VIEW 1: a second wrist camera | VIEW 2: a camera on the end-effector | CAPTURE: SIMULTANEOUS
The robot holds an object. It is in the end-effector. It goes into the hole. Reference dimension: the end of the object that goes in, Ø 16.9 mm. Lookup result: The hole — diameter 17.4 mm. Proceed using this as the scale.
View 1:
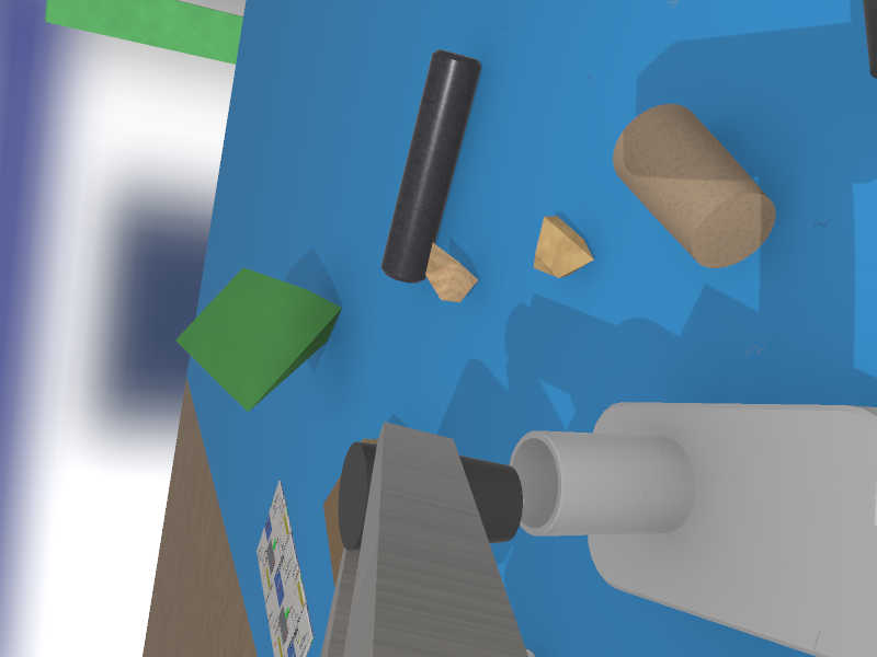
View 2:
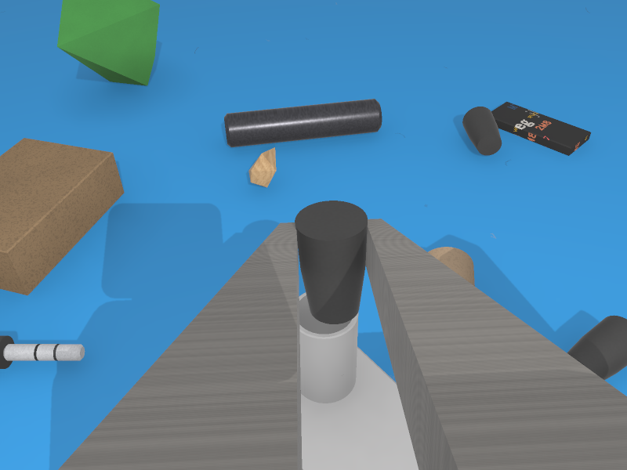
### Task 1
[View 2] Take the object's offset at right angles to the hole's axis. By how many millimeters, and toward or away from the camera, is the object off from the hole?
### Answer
8.3 mm toward the camera.
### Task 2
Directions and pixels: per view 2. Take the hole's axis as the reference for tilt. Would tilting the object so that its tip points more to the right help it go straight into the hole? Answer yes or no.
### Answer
no
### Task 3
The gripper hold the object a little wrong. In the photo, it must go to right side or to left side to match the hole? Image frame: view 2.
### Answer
Left side
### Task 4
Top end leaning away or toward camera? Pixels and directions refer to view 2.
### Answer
away
